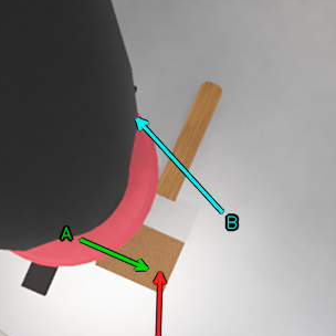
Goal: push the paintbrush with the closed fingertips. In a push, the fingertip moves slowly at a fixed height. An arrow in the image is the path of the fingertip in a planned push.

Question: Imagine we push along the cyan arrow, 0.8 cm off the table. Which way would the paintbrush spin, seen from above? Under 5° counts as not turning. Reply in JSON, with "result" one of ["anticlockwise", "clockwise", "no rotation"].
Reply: {"result": "anticlockwise"}
